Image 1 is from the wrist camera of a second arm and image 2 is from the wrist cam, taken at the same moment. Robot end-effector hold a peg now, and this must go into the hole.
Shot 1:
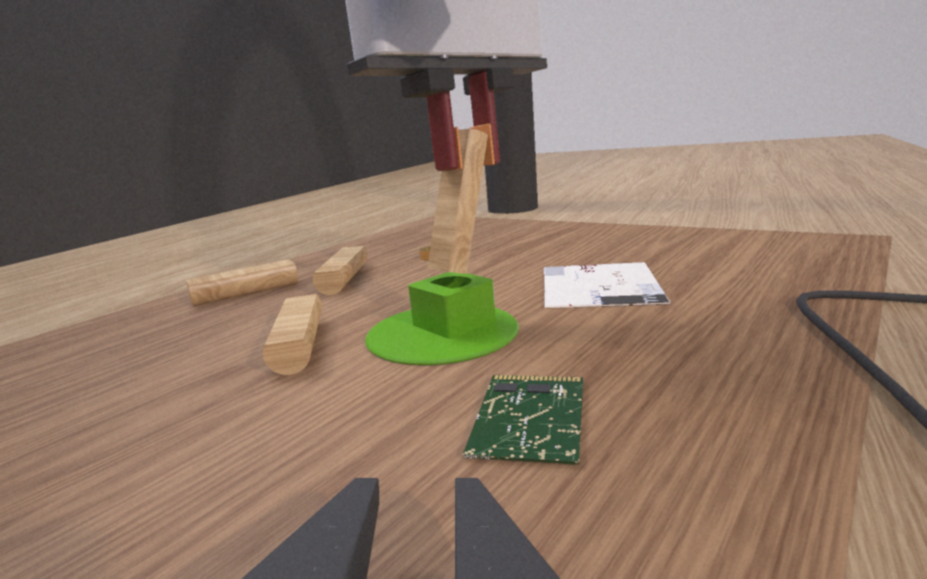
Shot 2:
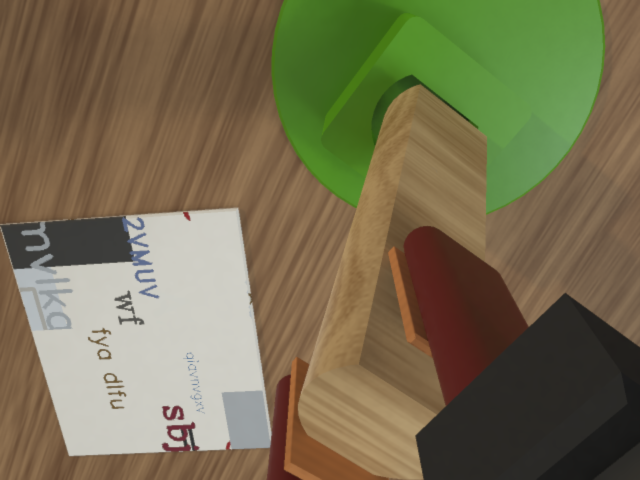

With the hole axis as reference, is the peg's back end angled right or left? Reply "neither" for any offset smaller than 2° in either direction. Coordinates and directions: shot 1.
Right

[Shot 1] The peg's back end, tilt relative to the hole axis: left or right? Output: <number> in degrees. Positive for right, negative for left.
14

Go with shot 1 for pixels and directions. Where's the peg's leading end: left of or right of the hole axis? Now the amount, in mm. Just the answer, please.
Left, 1 mm

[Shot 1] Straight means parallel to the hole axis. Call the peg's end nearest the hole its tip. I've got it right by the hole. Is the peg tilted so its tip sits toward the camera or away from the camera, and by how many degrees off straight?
Tip toward the camera, 13°

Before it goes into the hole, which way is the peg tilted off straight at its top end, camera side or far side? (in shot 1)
Far side
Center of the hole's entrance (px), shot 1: x=450, y=282
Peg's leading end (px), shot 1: x=446, y=270
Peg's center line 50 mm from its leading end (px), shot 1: x=459, y=180
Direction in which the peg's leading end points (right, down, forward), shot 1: [-0.15, 0.99, 0.08]
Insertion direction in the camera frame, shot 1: [0.09, 0.95, 0.30]
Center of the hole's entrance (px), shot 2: x=424, y=126
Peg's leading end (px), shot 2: x=434, y=131
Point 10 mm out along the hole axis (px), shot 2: x=429, y=136
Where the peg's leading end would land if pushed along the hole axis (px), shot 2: x=430, y=125
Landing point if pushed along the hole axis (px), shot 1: x=447, y=282

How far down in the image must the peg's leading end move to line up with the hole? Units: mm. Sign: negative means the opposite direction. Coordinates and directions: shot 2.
0
